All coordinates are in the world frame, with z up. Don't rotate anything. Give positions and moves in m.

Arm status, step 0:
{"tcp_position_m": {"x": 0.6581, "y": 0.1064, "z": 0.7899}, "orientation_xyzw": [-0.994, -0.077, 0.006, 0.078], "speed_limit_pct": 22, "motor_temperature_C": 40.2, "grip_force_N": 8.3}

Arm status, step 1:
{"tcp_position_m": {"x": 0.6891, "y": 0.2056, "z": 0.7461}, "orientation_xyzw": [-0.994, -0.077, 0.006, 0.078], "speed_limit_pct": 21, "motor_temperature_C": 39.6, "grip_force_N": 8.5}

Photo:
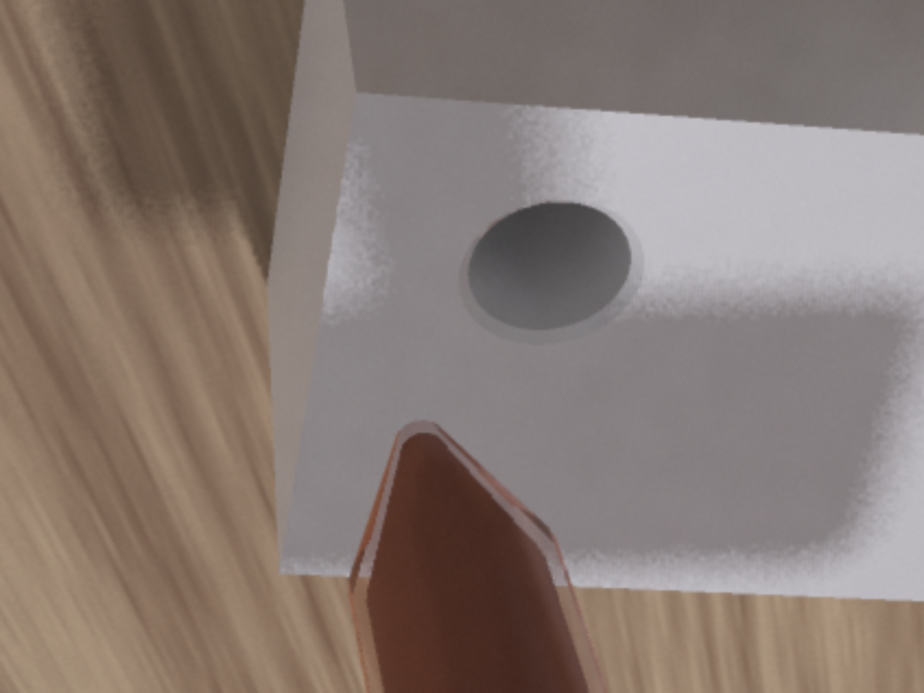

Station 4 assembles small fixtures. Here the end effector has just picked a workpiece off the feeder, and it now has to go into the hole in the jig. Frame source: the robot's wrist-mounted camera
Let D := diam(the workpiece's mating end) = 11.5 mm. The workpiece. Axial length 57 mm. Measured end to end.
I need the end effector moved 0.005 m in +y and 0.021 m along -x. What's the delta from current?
{"x": -0.0210, "y": 0.0050, "z": 0.0000}
